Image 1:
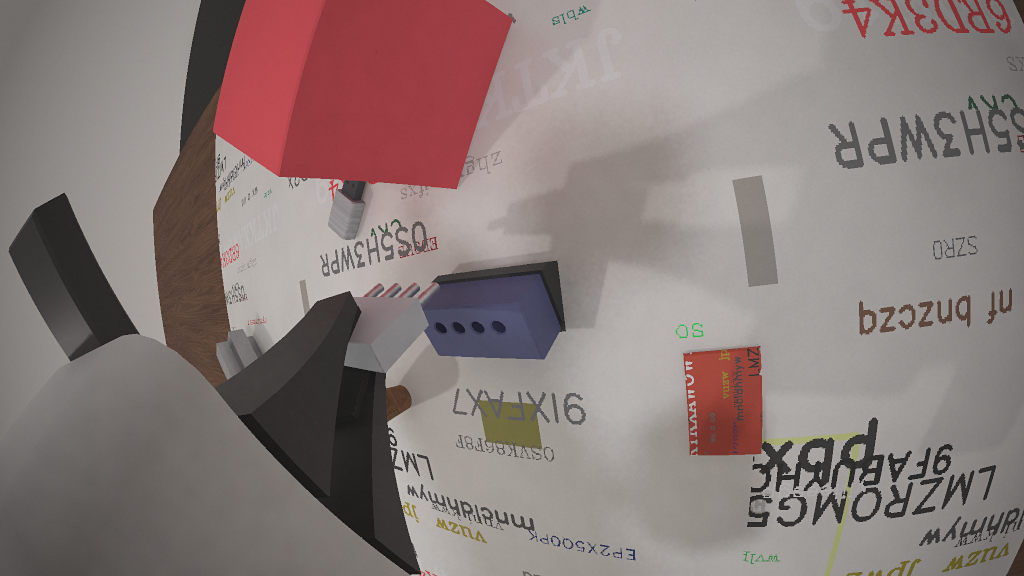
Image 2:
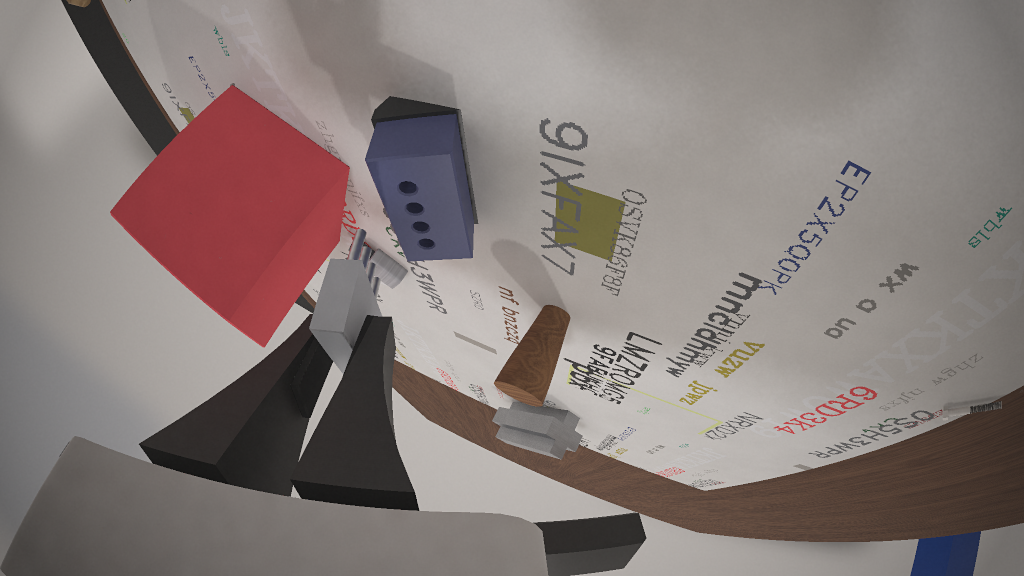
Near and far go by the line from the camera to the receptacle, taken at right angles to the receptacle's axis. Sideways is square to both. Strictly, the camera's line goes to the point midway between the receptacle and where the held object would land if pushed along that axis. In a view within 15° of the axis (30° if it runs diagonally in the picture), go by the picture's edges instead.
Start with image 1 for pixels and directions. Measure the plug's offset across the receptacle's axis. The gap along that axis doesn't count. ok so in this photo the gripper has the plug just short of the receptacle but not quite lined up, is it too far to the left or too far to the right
too far to the left
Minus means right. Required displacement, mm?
-23 mm
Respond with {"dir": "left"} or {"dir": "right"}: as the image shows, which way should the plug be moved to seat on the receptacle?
{"dir": "right"}
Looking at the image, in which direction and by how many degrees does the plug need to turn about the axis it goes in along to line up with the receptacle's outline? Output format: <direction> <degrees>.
counterclockwise 7
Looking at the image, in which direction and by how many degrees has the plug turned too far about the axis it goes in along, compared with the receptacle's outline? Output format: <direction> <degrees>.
clockwise 7
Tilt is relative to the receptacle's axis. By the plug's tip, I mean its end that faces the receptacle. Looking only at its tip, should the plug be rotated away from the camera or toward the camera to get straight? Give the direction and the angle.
Toward the camera, 4°
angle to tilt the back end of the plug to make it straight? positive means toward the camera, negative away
-4°
